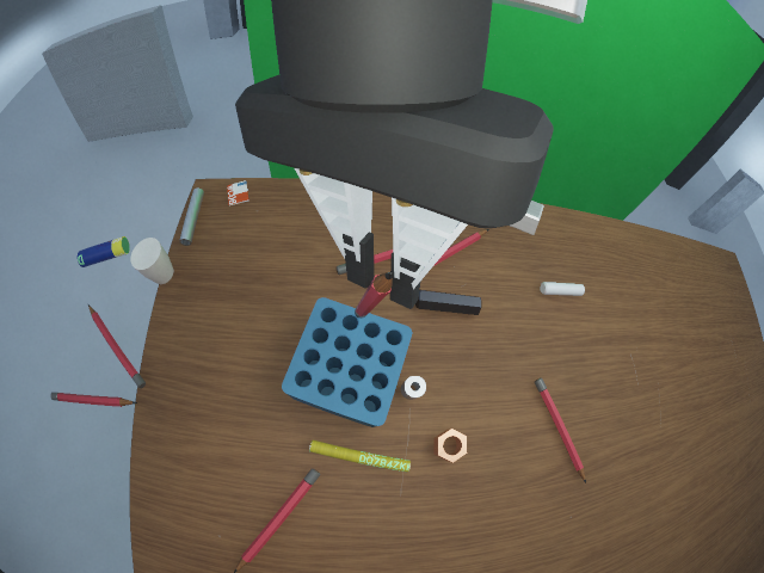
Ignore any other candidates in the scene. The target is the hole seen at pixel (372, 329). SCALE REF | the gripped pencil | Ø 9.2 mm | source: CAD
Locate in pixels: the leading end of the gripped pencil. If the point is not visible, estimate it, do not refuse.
[360, 312]
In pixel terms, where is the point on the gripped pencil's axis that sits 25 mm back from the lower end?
[363, 308]
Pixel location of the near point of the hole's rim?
[370, 337]
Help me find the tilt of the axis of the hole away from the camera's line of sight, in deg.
19 degrees
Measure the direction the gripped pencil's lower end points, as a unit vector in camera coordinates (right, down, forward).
[-0.15, 0.18, 0.97]
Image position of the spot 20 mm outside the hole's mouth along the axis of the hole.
[374, 321]
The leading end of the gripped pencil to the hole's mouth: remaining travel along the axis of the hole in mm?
Hard to tell from this far: probably 15 to 42 mm. A closer look would help.
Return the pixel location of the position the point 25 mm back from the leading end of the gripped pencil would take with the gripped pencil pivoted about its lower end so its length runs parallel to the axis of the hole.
[362, 298]
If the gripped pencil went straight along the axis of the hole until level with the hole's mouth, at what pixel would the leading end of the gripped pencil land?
[358, 322]
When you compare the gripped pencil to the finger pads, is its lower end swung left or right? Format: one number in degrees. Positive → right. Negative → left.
-22
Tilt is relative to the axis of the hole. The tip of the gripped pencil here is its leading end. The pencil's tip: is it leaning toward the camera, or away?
away
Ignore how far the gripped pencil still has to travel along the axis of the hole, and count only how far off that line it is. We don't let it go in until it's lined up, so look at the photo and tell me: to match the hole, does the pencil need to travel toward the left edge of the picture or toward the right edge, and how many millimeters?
Toward the right edge, 11.4 mm
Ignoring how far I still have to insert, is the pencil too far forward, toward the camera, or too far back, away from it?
It's too far back.
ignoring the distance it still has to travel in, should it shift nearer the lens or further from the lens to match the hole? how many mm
nearer the lens, 3.6 mm
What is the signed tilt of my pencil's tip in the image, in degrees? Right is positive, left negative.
-5°
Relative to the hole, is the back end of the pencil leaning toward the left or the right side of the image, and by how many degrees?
Toward the right side, 5 degrees
